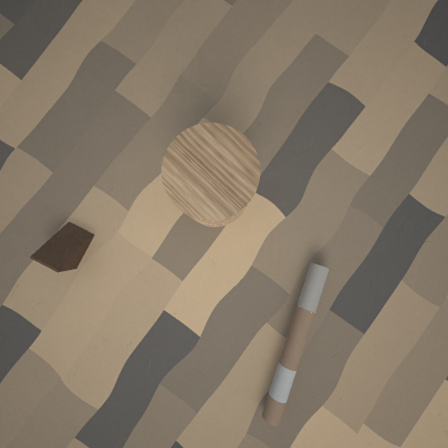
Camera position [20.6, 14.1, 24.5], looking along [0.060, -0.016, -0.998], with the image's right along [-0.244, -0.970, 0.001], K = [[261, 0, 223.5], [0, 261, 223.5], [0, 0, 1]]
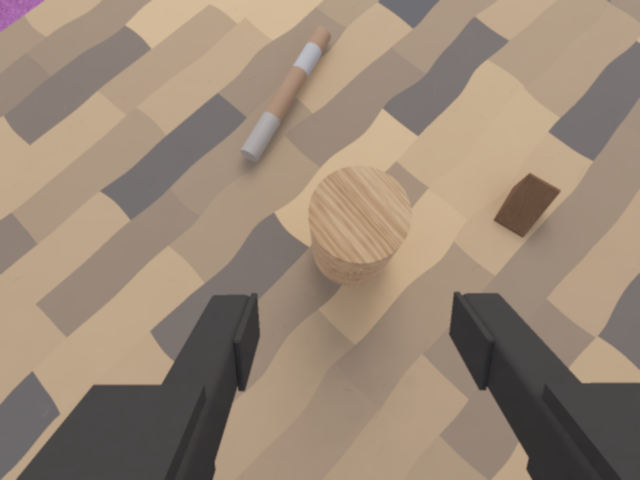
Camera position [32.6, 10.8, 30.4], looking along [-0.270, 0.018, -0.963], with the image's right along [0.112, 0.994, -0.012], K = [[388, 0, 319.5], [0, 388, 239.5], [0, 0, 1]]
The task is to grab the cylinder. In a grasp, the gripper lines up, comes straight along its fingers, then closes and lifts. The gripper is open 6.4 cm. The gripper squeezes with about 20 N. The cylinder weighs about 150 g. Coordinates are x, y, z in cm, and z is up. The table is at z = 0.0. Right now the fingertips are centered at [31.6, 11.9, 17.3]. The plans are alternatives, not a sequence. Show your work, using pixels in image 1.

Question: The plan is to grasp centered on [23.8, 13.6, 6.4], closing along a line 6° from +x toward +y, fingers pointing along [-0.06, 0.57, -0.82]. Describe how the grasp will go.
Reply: Open fingertips: [203, 152] and [235, 237]
Their height above the table: 6.4 cm
Way in: a finger hits the cylinder at [234, 129].
Answer: A finger hits the cylinder on the way in.

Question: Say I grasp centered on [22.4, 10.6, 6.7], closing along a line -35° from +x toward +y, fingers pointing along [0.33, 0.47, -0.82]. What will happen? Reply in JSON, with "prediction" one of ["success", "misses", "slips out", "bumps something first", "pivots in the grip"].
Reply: Open fingertips: [250, 246] and [282, 159]
Their height above the table: 6.7 cm
Way in: clear.
Between the pads: nothing. They close 0.5 cm to the side of it.
Answer: {"prediction": "misses"}
